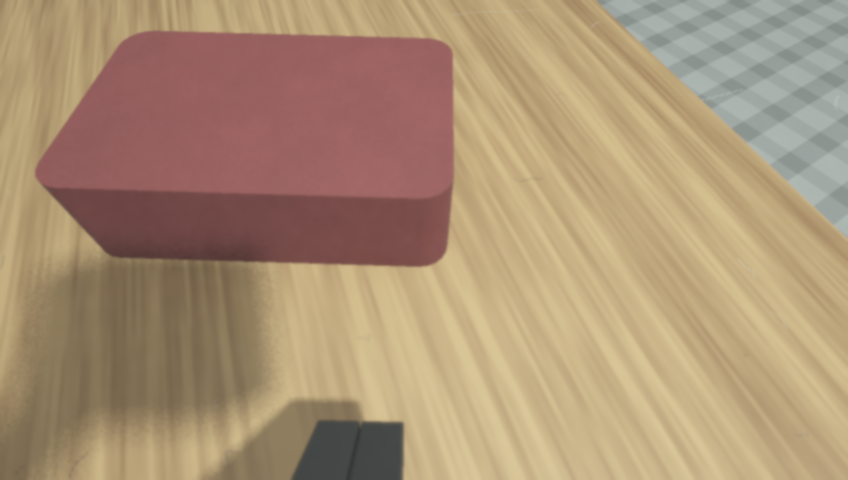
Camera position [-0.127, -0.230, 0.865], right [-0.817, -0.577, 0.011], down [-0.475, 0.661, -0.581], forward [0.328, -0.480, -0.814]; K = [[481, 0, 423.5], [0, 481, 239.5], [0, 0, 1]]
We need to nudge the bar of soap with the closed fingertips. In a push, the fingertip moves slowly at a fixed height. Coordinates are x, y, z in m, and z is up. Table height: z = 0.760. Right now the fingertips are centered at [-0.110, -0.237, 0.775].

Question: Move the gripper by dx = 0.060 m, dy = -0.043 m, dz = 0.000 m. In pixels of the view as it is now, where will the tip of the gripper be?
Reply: [286, 173]

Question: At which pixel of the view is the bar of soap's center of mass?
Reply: [280, 142]

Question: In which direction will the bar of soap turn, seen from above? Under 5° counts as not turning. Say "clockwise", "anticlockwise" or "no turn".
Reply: no turn

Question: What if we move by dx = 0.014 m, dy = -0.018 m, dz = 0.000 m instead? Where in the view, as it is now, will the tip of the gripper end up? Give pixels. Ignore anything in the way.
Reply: [366, 346]

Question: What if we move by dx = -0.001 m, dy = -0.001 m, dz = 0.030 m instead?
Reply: [346, 422]
